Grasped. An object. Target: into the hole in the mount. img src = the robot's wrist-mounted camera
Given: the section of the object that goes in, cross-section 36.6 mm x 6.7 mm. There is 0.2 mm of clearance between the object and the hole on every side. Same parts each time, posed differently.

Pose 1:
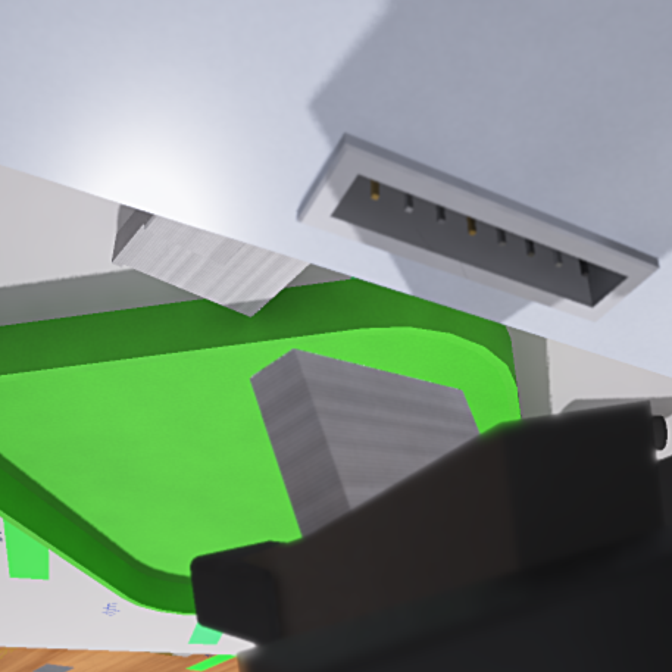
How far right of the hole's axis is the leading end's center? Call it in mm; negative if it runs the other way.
-15.3
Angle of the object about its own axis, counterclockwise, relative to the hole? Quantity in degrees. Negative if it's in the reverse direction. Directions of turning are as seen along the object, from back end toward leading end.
-25
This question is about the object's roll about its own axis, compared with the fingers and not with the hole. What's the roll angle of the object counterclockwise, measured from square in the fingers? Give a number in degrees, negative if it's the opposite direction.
-25
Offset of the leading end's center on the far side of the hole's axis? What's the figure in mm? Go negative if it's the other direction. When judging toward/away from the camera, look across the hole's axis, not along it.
+13.3
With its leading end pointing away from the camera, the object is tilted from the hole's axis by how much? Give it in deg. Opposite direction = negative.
-12
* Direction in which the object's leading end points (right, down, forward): [-0.36, -0.89, 0.28]

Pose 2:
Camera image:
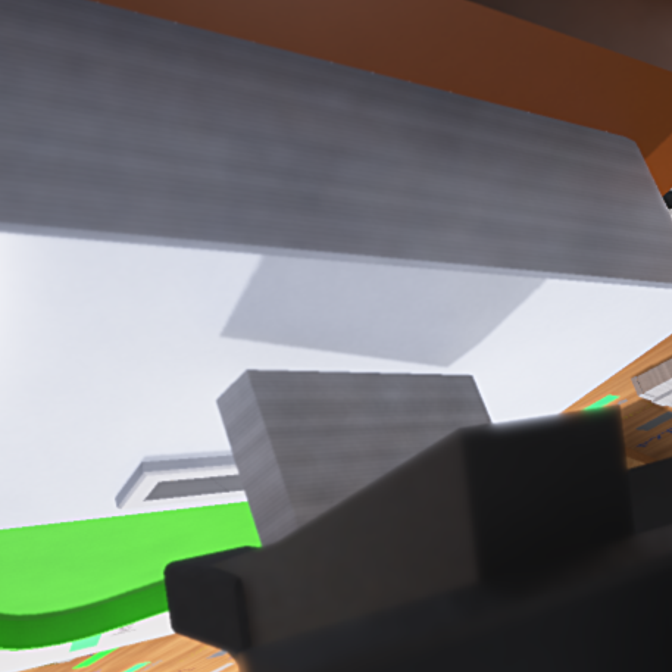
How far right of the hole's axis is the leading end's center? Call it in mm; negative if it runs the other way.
+15.0
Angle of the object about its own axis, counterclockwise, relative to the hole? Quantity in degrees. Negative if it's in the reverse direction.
-8
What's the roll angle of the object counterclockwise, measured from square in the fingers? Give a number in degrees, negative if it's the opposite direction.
-11
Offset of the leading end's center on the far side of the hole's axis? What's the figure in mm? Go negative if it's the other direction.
-30.3
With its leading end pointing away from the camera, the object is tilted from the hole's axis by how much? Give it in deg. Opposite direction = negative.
-1
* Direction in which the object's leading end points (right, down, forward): [-0.36, -0.89, 0.28]

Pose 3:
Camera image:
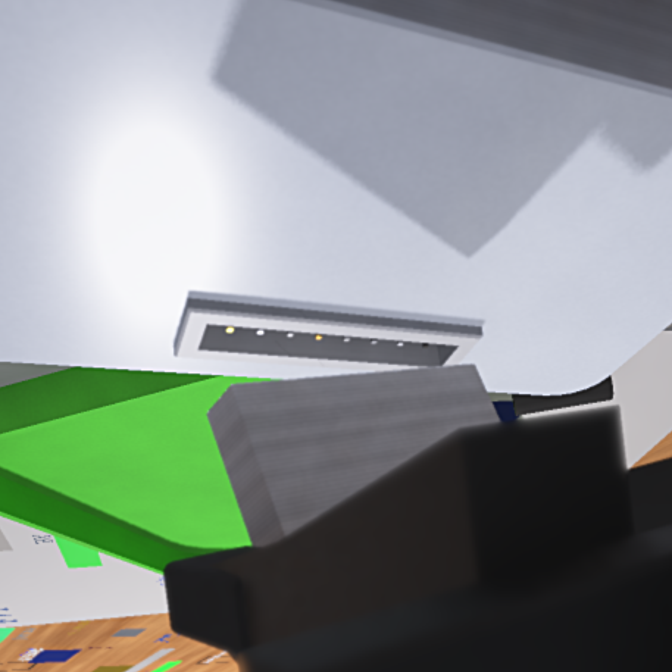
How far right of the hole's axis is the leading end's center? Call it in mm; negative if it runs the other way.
+1.9
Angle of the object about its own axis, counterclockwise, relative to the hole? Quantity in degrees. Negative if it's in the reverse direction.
-13
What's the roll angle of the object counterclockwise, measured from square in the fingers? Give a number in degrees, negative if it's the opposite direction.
-5
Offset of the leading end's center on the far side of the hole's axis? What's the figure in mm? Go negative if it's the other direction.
-14.9
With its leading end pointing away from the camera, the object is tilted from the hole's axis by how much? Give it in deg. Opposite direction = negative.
-6
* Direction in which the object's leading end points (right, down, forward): [-0.38, -0.89, 0.25]

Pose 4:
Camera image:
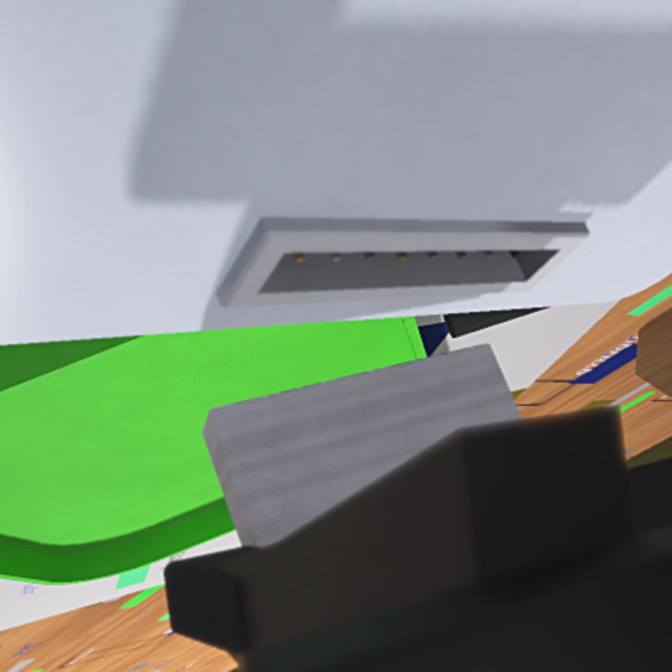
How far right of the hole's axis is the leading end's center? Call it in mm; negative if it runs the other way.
-12.4
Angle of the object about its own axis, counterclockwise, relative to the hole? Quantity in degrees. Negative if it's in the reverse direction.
+12
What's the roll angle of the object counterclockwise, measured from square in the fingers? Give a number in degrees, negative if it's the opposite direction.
+12
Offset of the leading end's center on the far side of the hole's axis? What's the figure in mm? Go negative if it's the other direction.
+13.2
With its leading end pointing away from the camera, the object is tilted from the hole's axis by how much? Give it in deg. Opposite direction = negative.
-2
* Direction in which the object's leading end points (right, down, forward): [-0.38, -0.90, 0.22]

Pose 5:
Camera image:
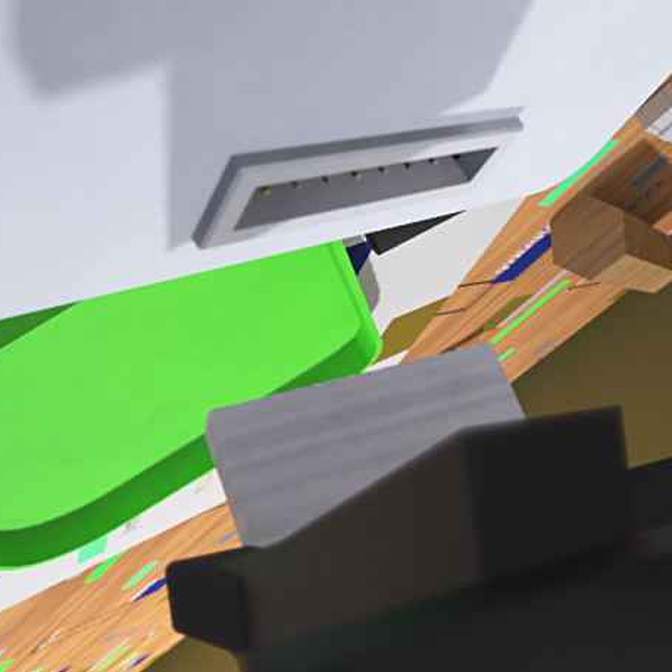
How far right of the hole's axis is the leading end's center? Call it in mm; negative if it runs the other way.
-15.3
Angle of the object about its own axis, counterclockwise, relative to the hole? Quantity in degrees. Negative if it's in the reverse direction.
+15
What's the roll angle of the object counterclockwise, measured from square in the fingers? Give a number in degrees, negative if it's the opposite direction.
+15
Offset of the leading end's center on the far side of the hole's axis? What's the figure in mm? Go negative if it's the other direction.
+10.1
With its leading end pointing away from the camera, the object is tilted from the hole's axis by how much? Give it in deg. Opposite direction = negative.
+8
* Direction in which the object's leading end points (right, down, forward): [-0.38, -0.89, 0.26]

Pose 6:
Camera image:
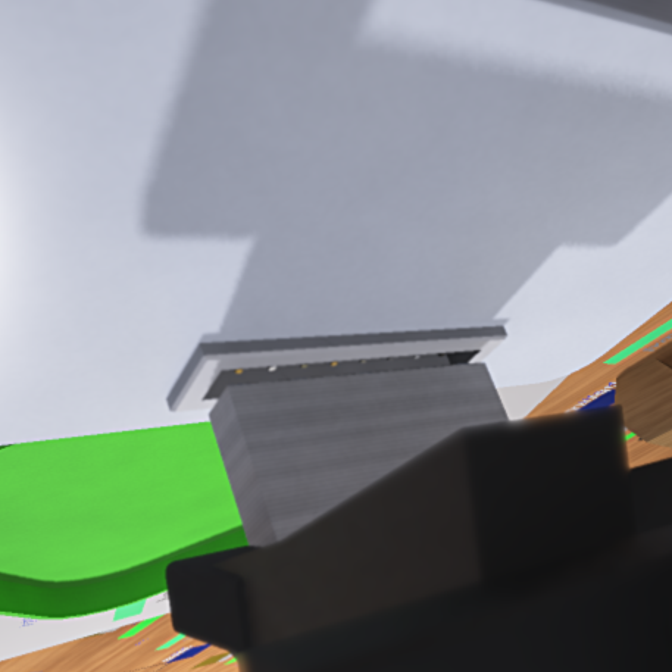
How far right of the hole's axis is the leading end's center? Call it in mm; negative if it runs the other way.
0.0
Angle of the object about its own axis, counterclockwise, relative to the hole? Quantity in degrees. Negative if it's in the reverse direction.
0
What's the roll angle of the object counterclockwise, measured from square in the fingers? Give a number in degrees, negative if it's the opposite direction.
0
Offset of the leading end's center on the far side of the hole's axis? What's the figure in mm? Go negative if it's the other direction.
0.0
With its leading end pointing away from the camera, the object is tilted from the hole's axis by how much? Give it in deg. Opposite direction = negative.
0
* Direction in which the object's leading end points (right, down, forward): [-0.36, -0.89, 0.28]

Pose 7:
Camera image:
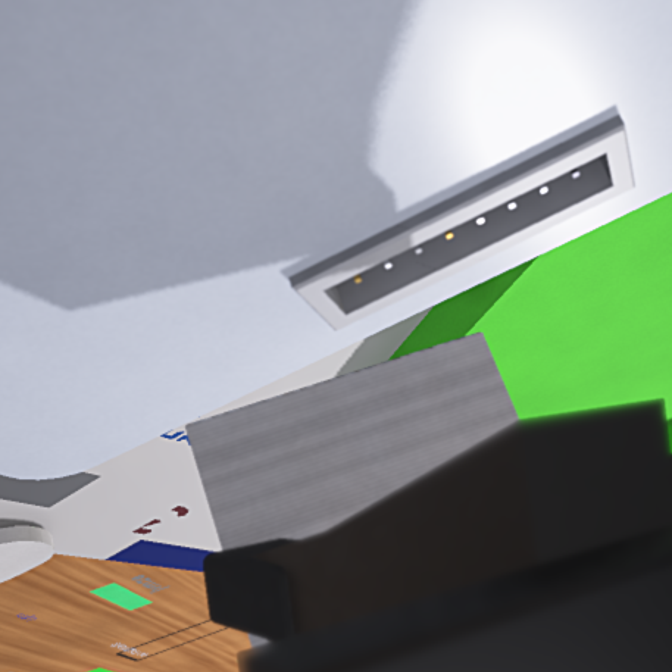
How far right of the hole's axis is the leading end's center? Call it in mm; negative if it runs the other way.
-21.1
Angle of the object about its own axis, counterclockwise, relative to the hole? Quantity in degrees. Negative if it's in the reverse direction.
-20
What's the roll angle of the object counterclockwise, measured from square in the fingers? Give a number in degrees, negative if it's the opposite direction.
+29
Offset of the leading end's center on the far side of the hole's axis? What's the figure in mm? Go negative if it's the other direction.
+4.5
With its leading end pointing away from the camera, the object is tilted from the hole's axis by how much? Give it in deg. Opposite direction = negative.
-6
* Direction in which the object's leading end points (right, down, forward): [-0.36, -0.89, 0.28]

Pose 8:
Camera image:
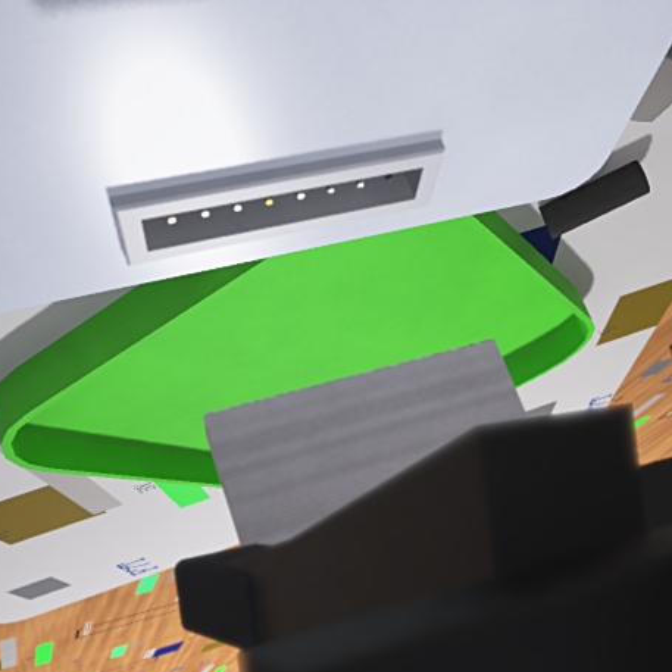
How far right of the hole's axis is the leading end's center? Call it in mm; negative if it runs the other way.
0.0
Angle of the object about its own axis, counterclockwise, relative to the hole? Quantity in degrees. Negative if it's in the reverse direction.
0
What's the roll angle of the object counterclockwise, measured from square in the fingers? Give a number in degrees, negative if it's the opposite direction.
+21
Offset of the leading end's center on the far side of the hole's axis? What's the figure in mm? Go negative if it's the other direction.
0.0
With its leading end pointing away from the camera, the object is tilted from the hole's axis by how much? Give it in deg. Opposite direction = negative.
0
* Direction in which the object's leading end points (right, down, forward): [-0.36, -0.89, 0.28]
